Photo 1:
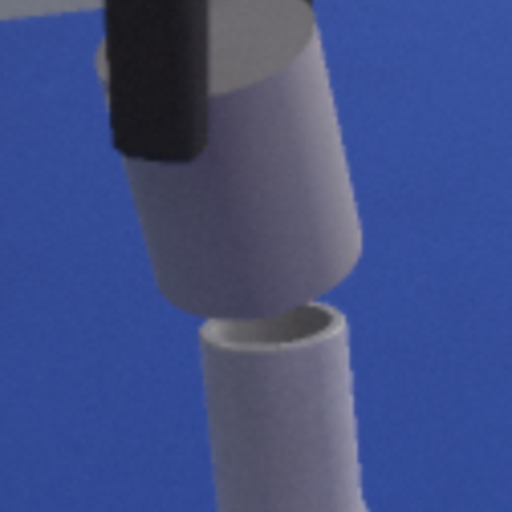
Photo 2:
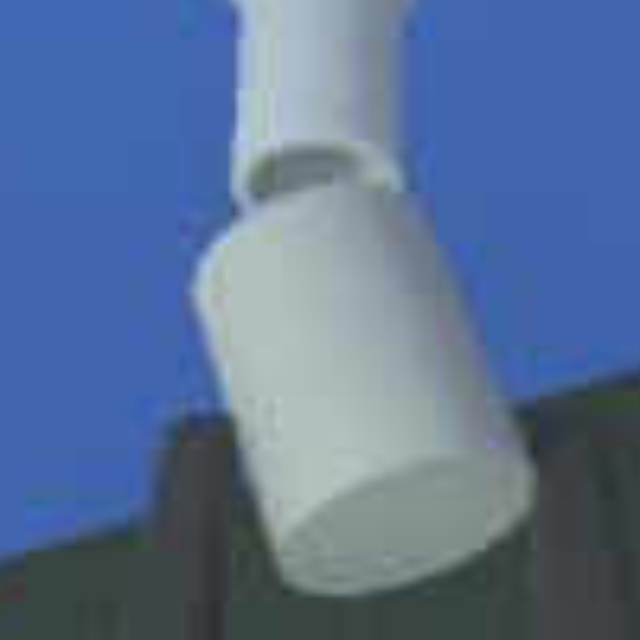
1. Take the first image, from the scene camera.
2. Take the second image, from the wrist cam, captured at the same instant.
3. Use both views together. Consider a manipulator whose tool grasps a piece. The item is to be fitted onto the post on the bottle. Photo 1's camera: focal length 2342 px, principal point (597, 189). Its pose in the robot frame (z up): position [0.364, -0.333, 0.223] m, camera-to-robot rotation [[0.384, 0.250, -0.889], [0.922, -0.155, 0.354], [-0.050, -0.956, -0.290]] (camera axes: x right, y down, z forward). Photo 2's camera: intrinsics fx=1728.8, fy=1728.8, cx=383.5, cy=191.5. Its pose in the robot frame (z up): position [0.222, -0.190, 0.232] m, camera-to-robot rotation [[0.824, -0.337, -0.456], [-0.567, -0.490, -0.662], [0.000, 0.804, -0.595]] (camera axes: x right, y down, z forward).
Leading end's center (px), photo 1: (259, 258)
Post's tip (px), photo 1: (272, 324)
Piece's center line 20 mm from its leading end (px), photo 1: (217, 87)
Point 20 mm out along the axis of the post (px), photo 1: (253, 129)
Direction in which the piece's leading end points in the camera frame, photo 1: [0.11, 0.82, 0.57]
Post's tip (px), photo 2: (317, 188)
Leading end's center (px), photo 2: (312, 259)
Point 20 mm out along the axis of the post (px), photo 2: (311, 395)
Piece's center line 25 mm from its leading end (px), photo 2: (408, 524)
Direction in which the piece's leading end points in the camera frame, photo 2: [-0.31, -0.77, 0.56]
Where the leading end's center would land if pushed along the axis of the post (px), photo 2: (314, 193)
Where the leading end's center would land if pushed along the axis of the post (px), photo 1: (266, 322)
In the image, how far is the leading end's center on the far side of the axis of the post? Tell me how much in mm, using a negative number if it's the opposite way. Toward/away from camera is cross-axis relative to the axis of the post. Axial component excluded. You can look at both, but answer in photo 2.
1
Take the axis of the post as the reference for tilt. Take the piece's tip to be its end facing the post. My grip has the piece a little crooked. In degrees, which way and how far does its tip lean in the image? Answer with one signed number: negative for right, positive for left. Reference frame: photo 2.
18°
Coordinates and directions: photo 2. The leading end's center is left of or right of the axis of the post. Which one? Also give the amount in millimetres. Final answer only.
0 mm
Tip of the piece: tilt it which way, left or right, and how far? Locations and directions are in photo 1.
7° to the left
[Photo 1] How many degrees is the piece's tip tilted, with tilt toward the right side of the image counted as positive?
7°
